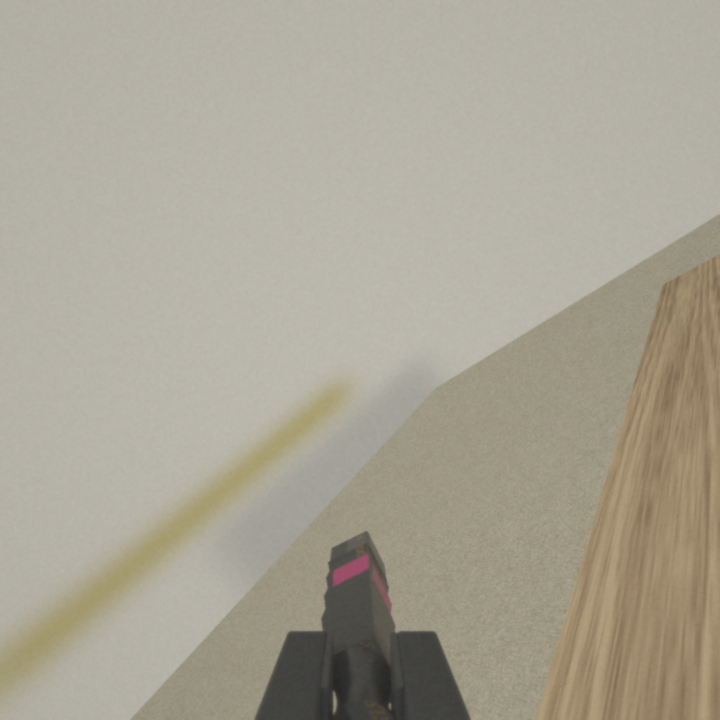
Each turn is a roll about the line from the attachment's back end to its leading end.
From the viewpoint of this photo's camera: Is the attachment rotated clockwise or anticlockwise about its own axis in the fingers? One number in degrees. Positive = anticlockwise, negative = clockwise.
26
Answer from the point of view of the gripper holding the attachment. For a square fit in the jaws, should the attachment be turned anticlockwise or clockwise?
clockwise
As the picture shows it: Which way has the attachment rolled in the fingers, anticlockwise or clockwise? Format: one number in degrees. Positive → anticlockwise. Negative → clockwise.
26
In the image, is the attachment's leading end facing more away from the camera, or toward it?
away
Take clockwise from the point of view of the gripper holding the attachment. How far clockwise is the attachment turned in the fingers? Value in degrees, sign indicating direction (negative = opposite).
-26
